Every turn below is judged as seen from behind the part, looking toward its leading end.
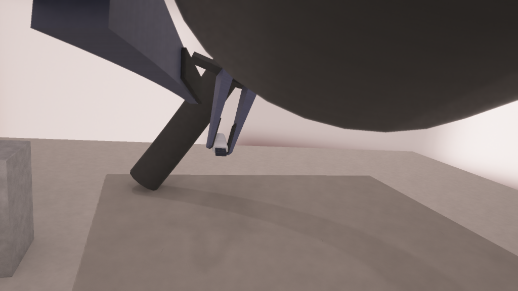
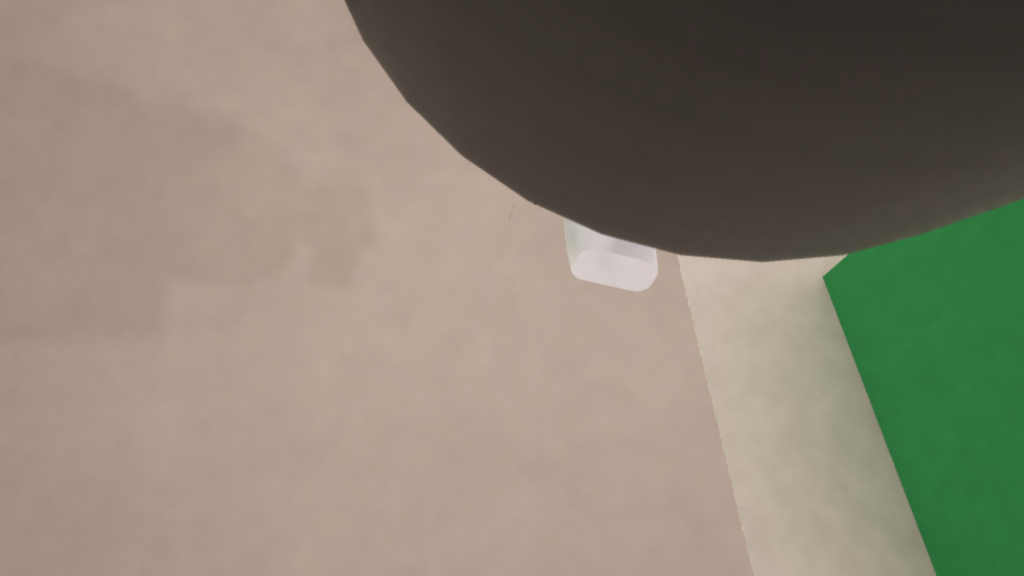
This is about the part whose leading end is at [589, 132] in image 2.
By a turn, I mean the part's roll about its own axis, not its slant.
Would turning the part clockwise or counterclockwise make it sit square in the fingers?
counterclockwise

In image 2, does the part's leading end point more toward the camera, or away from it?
away

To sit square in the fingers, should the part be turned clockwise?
no
